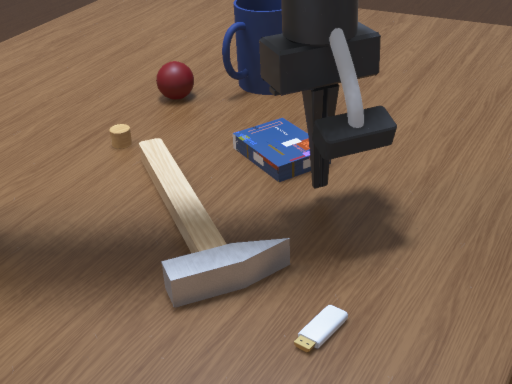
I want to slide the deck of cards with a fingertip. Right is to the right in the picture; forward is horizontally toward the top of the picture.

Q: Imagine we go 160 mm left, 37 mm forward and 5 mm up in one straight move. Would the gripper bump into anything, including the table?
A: Yes
